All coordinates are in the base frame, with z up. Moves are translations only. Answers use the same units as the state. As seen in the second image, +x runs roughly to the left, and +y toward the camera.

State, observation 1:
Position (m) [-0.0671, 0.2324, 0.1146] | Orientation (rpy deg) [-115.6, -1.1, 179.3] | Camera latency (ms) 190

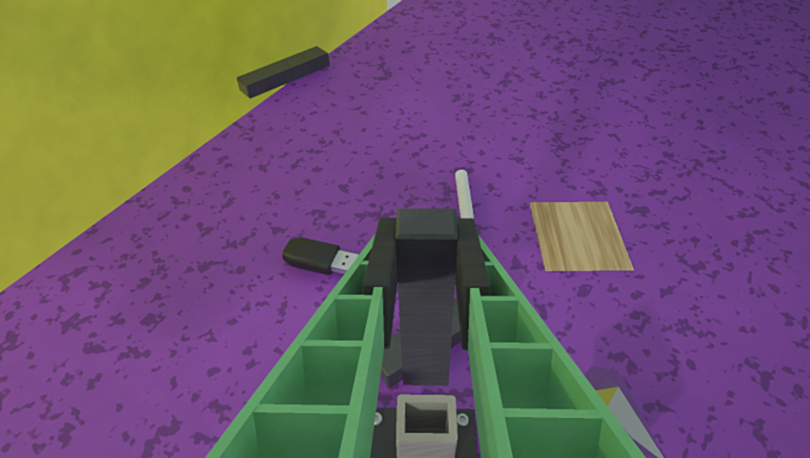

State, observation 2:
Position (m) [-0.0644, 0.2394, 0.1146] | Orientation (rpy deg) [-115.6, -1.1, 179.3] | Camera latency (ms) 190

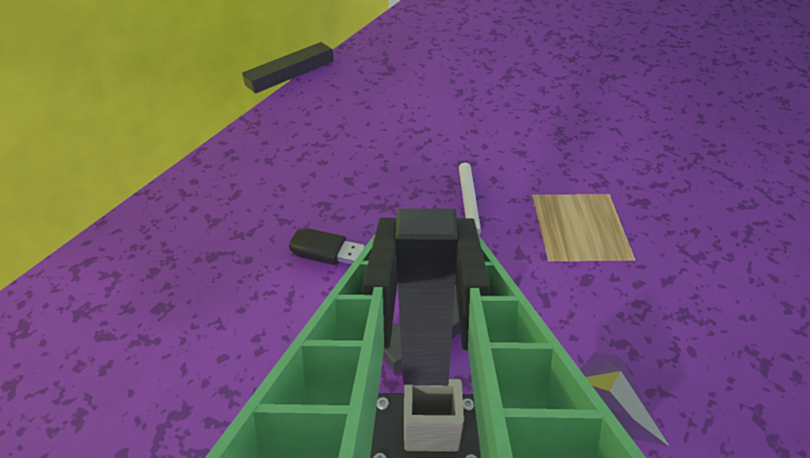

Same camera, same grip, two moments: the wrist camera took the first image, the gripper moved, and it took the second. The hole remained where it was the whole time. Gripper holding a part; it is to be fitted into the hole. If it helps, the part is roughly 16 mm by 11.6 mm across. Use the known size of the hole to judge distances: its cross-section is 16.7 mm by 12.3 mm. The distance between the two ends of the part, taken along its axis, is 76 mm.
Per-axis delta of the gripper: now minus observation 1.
[0.0027, 0.0070, 0.0000]

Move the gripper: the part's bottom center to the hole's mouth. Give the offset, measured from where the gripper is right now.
[-0.0034, 0.0004, -0.0212]

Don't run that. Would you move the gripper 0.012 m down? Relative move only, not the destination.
[0.0000, 0.0000, -0.0120]
